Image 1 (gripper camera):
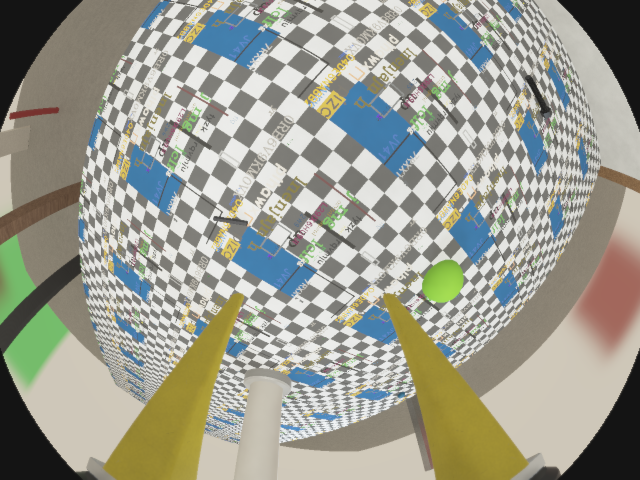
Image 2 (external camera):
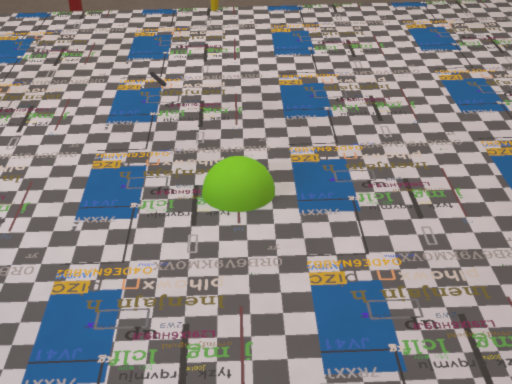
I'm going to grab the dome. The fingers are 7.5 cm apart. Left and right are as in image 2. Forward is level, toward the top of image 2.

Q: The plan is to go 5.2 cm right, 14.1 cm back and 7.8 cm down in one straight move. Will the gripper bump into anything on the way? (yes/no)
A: no
